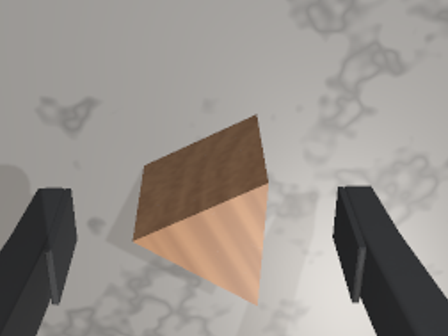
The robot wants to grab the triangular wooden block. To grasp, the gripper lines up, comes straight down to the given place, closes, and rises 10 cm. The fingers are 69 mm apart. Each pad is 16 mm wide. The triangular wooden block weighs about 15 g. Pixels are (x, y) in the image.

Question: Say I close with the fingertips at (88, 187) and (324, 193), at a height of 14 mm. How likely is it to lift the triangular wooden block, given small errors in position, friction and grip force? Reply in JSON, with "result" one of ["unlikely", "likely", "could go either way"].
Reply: {"result": "likely"}
